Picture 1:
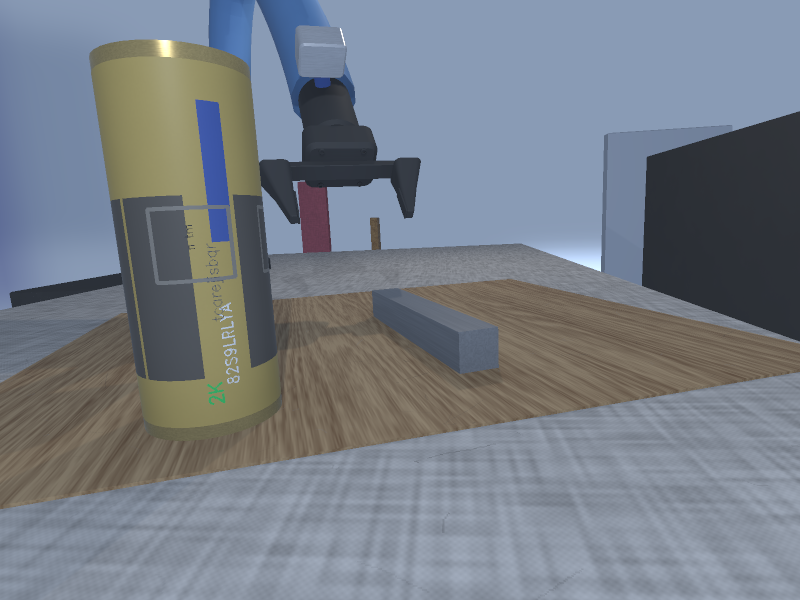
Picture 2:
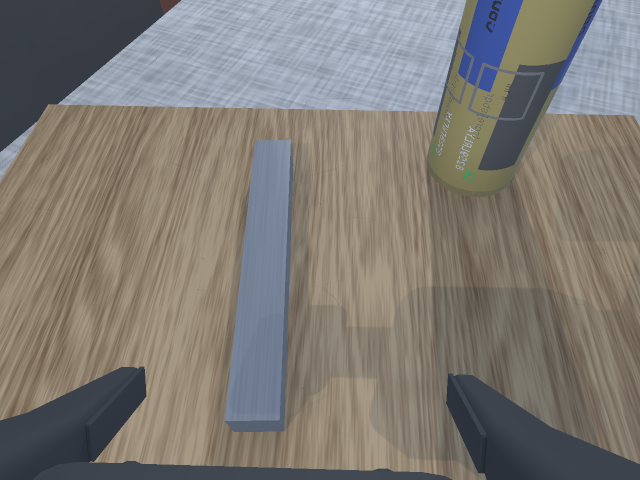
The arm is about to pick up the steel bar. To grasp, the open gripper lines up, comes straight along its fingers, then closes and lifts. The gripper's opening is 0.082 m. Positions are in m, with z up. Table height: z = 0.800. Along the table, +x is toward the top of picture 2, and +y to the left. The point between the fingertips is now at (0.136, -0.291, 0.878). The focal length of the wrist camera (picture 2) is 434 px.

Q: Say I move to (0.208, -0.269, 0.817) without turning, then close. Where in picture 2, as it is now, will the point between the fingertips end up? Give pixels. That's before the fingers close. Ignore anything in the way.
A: (263, 272)

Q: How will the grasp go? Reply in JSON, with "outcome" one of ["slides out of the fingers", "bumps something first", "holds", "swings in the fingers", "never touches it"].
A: {"outcome": "holds"}
